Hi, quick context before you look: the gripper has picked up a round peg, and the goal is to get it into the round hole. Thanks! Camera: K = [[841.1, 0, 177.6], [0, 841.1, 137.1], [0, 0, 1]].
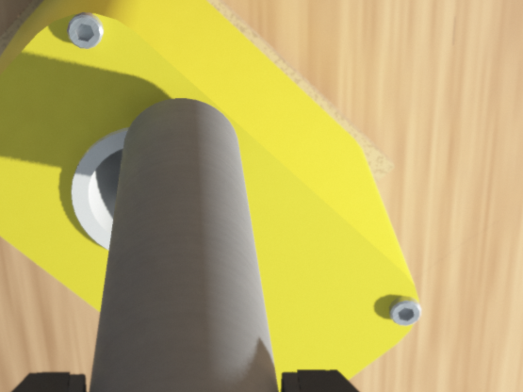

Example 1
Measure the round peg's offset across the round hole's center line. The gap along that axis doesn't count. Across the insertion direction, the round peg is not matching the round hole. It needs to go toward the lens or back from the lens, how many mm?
Back from the lens, 11.9 mm.
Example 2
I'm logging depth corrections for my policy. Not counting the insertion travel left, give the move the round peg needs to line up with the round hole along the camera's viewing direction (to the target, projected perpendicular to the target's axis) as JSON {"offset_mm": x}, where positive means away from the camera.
{"offset_mm": 11.9}
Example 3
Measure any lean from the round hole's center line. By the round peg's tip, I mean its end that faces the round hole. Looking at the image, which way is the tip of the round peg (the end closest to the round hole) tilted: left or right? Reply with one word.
left
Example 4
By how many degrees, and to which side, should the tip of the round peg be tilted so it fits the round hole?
2° to the right
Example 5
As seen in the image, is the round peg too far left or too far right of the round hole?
Too far right
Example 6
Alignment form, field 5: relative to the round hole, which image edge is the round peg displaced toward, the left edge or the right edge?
Right edge
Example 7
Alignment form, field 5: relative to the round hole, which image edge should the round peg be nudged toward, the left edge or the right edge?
Left edge
